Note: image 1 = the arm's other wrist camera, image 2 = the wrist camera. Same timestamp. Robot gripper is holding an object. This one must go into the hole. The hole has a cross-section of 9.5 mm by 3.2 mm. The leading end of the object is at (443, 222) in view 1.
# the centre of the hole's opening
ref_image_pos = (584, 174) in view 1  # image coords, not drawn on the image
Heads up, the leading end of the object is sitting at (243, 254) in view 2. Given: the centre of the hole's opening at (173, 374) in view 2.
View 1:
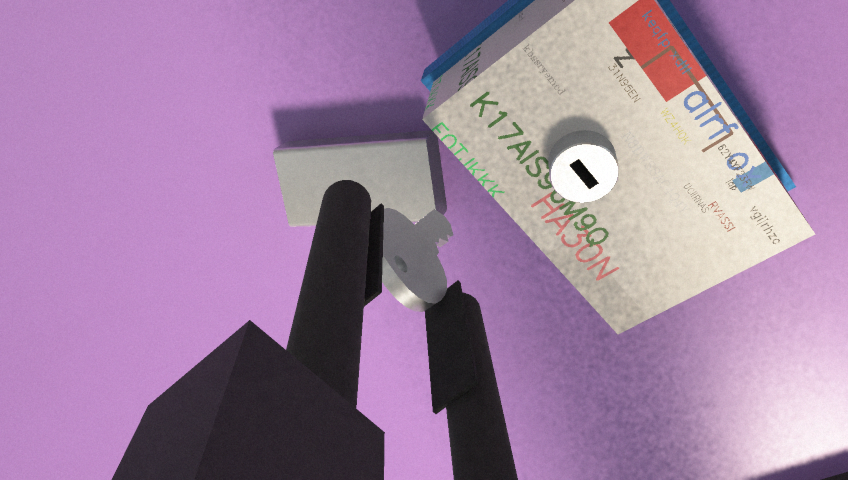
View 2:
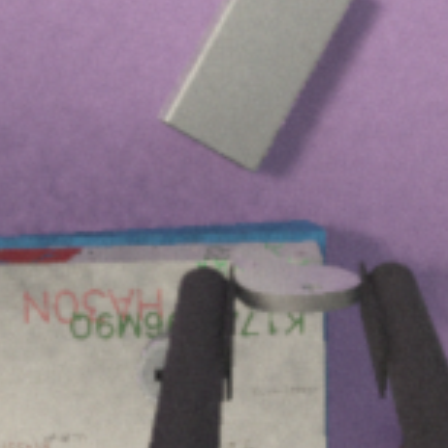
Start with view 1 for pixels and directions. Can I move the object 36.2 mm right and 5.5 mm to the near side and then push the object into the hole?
No. Tilt the object's back end 9° right and 18° to the far side, pivoting on its tip. Then make that move, and slide it straight in.
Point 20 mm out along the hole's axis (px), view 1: (590, 213)
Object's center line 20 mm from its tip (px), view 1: (421, 243)
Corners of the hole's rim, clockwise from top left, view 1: (568, 164), (578, 158), (599, 183), (589, 189)
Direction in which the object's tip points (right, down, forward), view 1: [0.29, -0.26, 0.92]
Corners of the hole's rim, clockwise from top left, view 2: (153, 368), (192, 367), (193, 380), (154, 381)
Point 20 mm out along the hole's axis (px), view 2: (165, 399)
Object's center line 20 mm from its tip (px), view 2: (275, 274)
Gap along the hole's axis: 16.5 mm
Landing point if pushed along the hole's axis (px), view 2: (244, 243)
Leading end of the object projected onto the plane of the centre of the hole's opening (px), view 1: (449, 191)

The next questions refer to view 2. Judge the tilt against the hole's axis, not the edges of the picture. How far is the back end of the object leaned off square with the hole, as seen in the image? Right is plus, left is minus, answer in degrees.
20°
